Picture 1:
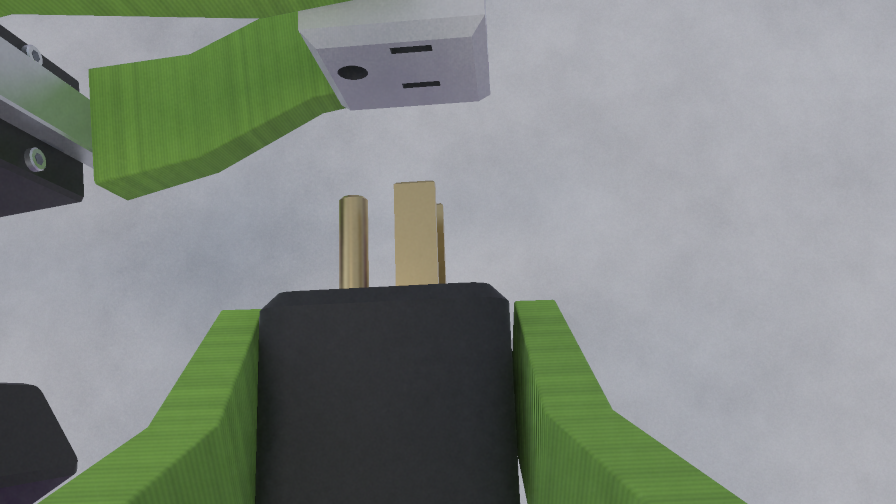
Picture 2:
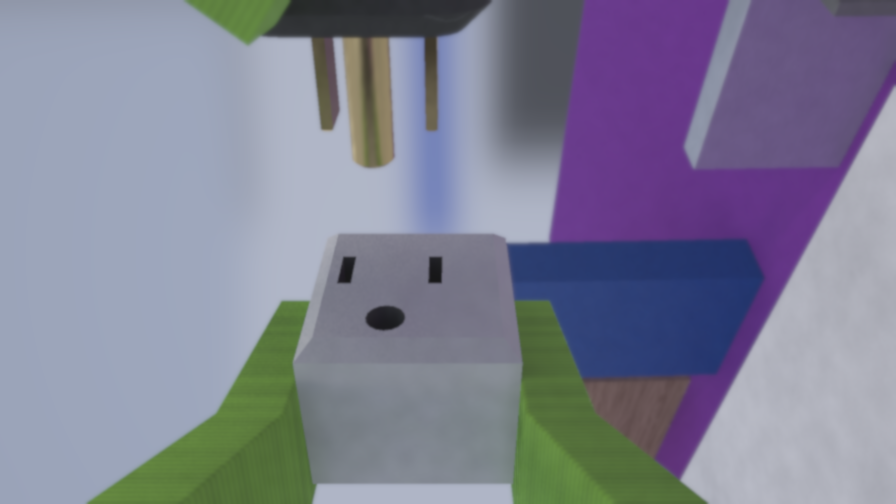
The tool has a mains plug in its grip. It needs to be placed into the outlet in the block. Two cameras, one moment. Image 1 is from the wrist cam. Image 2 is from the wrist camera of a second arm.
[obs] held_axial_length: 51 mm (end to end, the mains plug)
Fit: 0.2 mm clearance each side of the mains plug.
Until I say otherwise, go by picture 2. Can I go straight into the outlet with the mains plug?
Yes. It's lined up and straight, so slide it straight in.
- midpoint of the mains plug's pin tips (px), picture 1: (388, 195)
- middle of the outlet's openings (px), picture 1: (386, 70)
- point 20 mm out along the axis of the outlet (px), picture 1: (388, 182)
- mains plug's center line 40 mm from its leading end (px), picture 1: (393, 450)
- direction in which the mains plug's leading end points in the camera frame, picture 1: [-0.04, -0.98, 0.21]
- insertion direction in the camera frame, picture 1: [-0.04, -0.98, 0.21]
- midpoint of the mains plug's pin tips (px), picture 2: (378, 139)
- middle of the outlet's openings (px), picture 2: (388, 290)
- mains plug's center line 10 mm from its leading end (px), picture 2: (373, 56)
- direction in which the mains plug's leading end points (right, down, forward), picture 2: [0.00, 0.84, 0.55]
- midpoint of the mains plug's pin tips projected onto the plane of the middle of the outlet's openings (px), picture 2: (387, 290)
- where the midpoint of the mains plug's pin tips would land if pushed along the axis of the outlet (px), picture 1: (386, 69)
